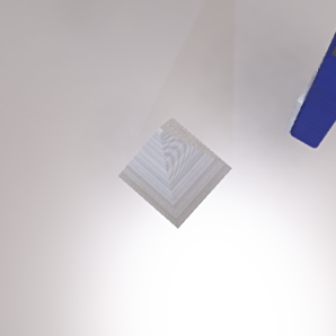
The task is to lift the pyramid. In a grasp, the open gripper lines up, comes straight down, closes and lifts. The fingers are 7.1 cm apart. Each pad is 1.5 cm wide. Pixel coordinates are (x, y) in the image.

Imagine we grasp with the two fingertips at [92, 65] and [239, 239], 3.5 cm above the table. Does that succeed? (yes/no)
yes
